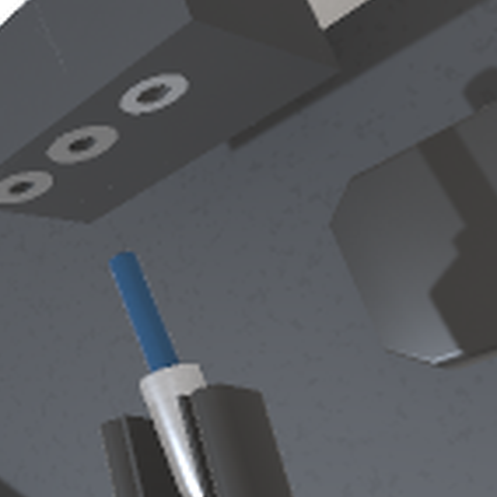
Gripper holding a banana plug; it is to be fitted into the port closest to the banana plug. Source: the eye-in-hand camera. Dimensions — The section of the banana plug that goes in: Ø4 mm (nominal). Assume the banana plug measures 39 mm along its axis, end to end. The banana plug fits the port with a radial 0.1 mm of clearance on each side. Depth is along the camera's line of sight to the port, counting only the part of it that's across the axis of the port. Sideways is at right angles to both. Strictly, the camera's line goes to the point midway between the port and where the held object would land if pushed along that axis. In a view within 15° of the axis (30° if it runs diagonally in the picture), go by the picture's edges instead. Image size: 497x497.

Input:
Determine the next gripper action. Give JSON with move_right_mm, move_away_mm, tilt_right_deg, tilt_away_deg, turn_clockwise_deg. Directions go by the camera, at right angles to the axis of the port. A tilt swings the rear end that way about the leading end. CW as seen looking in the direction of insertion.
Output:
{"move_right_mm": -0.4, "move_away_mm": -0.5, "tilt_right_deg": -4, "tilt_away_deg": 3, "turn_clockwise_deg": 0}
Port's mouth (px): (82,144)
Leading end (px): (121,255)
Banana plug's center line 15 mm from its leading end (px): (160,354)
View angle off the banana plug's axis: 68.0°
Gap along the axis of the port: 18.1 mm
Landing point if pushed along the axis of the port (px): (85,145)
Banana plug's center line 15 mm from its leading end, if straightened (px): (153,357)
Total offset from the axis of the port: 0.7 mm
